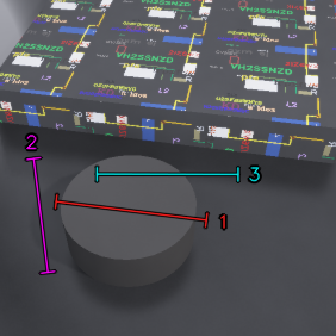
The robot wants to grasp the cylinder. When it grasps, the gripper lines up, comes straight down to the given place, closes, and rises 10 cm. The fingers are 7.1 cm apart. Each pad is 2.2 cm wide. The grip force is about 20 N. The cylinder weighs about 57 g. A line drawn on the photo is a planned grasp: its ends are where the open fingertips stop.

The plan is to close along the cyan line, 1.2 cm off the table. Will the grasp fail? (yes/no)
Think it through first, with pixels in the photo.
Open fingertips: [96, 174] and [238, 174]
Way in: a finger hits the cylinder at [89, 175].
Answer: yes
